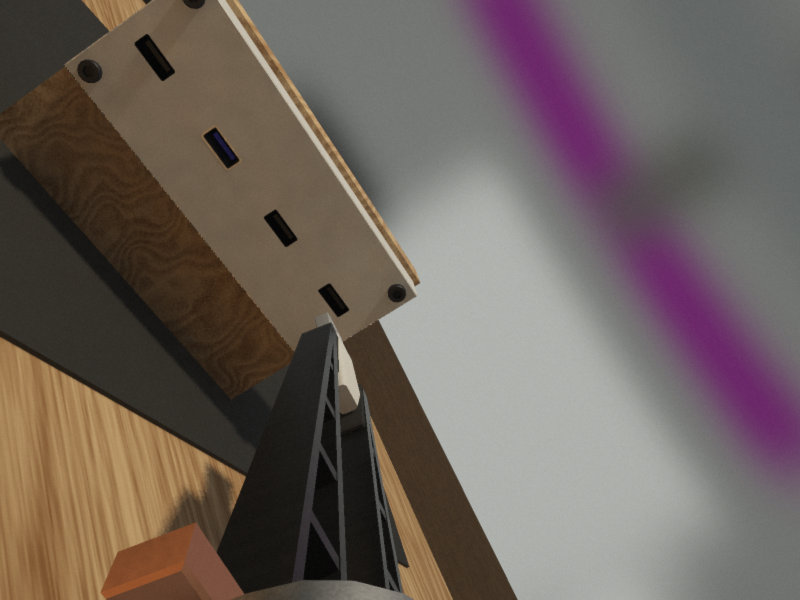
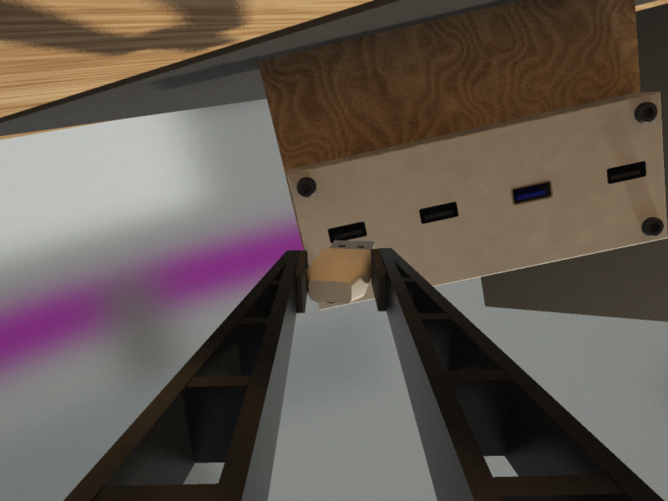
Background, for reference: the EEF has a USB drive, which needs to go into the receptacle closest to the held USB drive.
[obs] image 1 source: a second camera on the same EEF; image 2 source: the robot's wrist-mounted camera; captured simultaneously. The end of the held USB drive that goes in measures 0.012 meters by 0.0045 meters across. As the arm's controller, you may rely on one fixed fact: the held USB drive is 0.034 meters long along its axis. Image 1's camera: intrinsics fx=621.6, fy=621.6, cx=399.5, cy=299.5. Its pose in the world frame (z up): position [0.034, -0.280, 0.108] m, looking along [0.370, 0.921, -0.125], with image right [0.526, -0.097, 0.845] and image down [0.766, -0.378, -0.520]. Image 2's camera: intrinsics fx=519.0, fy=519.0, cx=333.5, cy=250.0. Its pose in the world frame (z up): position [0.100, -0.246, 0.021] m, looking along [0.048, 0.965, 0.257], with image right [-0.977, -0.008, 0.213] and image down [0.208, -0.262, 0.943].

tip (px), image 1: (328, 328)
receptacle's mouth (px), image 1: (333, 300)
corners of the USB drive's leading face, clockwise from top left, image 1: (314, 317), (327, 311), (342, 339), (329, 344)
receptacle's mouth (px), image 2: (347, 232)
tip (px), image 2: (354, 248)
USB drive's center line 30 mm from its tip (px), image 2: (333, 285)
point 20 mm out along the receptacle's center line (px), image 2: (349, 247)
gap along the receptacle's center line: 25.2 mm
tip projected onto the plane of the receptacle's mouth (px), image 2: (351, 228)
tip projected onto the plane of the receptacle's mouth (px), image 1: (329, 298)

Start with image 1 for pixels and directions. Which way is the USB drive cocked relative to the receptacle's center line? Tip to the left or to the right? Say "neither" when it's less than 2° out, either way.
left

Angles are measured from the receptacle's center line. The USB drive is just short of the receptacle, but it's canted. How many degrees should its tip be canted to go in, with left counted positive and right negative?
-7.4°

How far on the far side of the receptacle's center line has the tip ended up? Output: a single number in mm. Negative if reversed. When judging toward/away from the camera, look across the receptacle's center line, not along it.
-0.7

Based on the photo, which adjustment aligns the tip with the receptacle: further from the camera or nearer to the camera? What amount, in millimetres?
further, 0.7 mm

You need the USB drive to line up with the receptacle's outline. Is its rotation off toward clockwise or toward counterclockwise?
It's off toward clockwise.

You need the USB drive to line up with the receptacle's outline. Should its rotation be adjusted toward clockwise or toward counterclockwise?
It should be adjusted toward counterclockwise.

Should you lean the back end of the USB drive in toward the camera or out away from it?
toward

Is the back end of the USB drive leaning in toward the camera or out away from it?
away

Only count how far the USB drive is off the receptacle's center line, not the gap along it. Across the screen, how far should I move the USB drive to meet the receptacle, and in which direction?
1.7 mm to the right

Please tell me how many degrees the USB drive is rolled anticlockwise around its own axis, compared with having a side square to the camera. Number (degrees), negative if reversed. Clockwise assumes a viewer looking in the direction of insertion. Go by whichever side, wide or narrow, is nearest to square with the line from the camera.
+13.2
